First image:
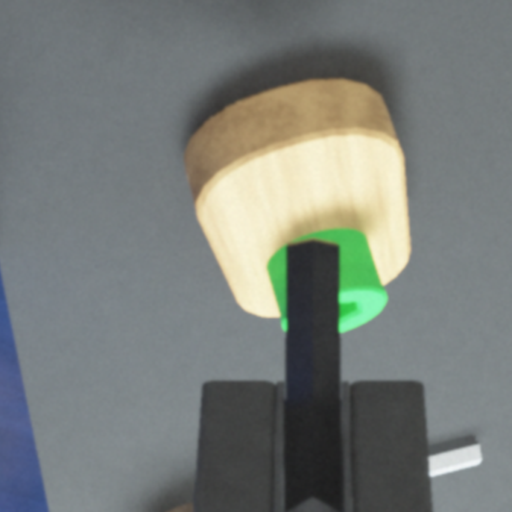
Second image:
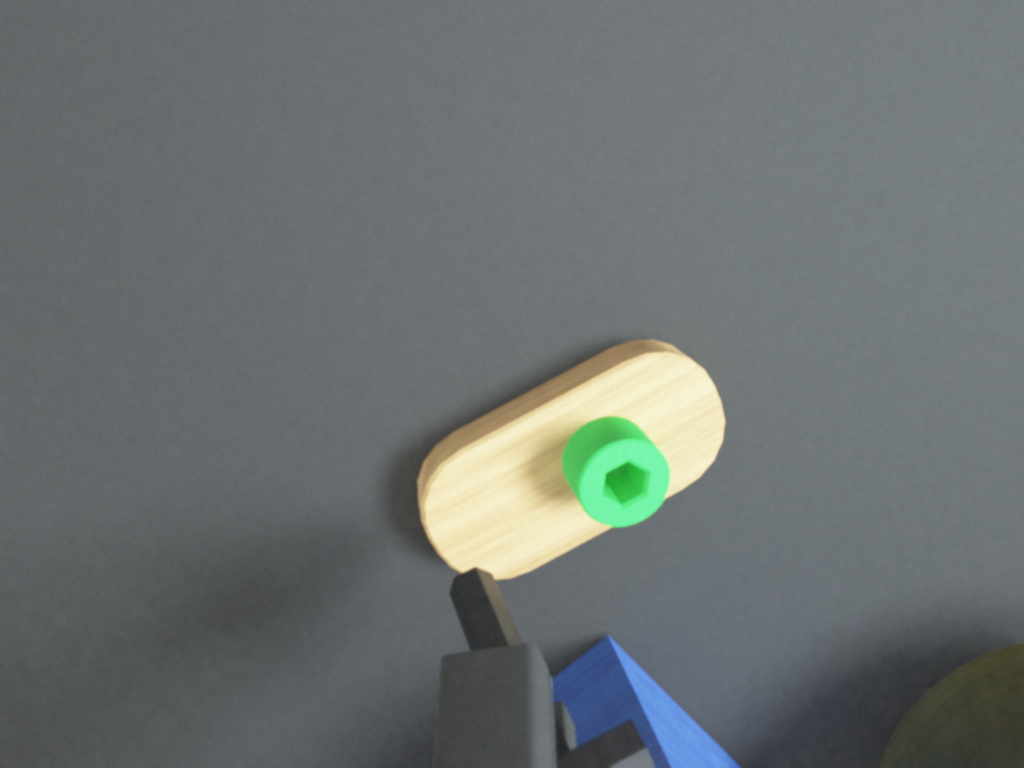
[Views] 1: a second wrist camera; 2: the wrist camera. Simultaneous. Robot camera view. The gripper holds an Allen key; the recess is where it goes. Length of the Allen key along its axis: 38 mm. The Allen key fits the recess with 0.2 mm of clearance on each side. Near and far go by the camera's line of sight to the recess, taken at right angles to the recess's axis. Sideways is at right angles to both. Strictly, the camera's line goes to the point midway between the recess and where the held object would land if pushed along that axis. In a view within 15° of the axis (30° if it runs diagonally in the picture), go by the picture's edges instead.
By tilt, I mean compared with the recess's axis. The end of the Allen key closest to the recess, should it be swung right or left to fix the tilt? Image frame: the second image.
It should be swung right.
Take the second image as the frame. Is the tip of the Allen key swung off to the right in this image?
No.
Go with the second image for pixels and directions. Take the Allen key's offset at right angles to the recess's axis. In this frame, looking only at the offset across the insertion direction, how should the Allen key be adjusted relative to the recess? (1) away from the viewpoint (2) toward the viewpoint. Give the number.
2
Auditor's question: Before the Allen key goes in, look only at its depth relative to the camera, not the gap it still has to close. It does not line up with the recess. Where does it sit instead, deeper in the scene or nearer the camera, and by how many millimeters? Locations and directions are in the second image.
Deeper in the scene, 2.7 mm
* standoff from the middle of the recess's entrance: 0.0020 m
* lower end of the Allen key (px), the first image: (312, 247)
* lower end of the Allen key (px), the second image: (469, 581)
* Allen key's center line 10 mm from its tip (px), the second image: (490, 631)
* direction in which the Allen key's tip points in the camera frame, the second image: [-0.34, -0.54, 0.77]
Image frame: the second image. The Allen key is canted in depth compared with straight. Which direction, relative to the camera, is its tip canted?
Toward the camera
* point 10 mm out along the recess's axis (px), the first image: (355, 377)
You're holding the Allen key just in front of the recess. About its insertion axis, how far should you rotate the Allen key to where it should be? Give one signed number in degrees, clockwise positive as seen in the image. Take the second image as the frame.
-6°
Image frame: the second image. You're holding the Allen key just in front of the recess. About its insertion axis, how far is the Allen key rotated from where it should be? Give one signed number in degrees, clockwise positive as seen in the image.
+6°
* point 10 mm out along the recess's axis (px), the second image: (648, 517)
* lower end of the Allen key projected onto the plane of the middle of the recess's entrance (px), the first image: (308, 232)
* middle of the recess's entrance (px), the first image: (335, 314)
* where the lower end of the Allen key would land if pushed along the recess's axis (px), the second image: (468, 573)
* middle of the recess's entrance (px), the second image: (625, 485)
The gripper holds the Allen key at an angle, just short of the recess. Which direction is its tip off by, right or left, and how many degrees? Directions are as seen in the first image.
Right, 16 degrees
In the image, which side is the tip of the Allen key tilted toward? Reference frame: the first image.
Right
